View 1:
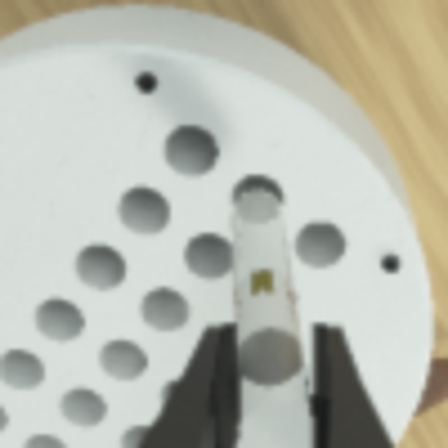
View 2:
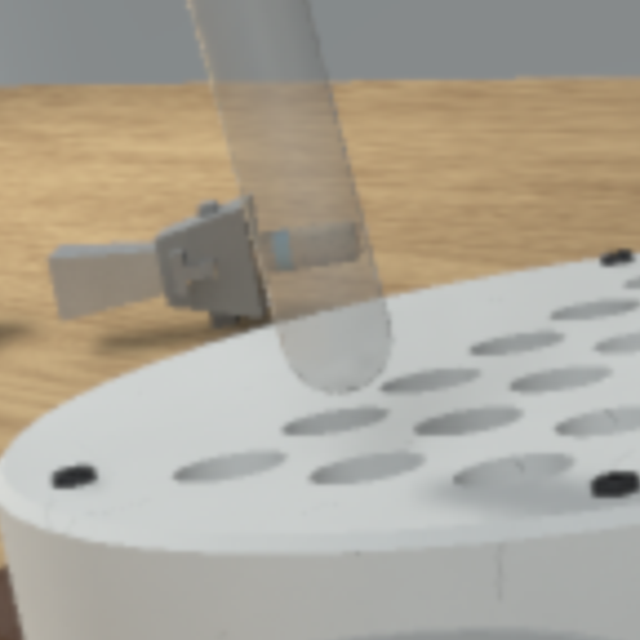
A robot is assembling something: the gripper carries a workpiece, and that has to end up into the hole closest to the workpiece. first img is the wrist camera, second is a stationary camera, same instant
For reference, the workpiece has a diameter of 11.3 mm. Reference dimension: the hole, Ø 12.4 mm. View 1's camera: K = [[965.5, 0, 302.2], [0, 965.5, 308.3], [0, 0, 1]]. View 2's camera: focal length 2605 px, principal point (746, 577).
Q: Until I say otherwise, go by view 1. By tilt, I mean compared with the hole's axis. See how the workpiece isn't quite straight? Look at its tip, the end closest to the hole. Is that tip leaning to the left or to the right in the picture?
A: Left

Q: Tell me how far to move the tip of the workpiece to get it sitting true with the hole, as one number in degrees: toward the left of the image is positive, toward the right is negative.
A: -4°

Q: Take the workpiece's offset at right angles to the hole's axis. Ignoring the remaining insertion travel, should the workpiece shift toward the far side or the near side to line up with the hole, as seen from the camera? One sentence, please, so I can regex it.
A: It should shift toward the far side.
